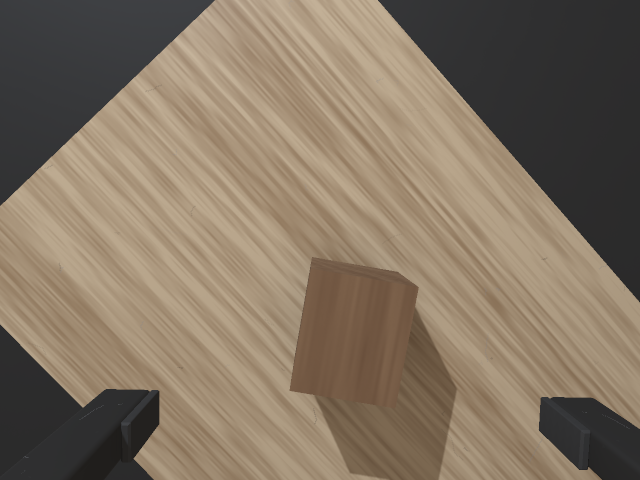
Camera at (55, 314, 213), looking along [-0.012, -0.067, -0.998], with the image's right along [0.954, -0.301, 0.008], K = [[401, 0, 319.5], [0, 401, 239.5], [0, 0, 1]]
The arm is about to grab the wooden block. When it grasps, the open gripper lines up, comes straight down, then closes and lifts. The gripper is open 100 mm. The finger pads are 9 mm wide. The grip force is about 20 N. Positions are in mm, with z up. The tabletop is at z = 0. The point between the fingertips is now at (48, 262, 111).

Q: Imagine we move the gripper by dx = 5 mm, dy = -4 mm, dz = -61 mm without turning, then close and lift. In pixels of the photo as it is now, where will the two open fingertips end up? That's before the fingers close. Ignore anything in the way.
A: (233, 341) and (472, 346)

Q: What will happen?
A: The fingers miss it, and close on air.
